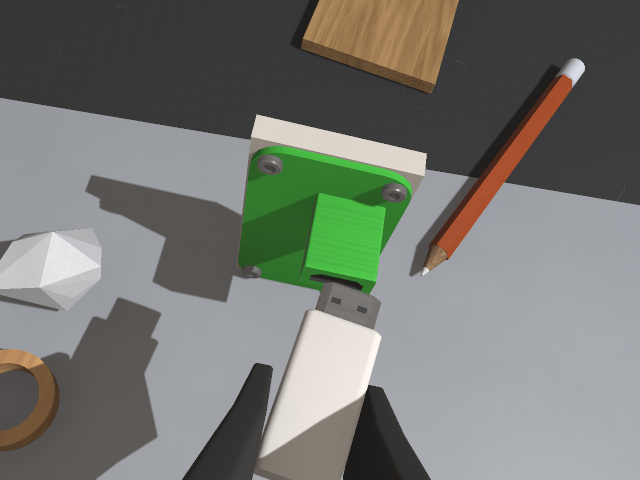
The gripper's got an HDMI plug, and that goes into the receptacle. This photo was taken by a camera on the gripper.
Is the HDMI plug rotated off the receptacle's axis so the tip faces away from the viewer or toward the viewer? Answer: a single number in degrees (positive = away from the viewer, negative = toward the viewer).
+1
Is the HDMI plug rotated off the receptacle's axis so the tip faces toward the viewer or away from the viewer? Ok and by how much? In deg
Away, 1°
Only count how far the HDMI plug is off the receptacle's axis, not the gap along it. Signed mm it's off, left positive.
-4.3 mm
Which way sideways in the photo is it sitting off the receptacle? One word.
right
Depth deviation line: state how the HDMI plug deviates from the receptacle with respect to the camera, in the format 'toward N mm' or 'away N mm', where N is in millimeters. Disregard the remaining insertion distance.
toward 22.9 mm
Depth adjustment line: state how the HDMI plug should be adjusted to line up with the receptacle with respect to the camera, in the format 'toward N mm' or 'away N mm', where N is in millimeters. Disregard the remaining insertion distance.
away 22.9 mm
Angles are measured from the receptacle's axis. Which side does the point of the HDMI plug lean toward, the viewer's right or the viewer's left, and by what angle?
The viewer's right, 8°
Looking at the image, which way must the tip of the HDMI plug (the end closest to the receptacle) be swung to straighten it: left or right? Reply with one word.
left
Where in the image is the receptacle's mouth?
(336, 281)
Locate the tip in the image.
(352, 292)
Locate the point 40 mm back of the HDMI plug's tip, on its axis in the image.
(298, 463)
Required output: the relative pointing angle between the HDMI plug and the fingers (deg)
52°
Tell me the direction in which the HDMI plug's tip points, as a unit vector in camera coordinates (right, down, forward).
[0.30, -0.83, 0.47]
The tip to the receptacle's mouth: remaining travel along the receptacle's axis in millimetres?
12.6 mm
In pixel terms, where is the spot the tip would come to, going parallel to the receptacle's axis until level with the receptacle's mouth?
(359, 244)
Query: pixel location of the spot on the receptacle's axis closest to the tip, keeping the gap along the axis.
(329, 324)
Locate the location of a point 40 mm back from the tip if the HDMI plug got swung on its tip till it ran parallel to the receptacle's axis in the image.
(326, 471)
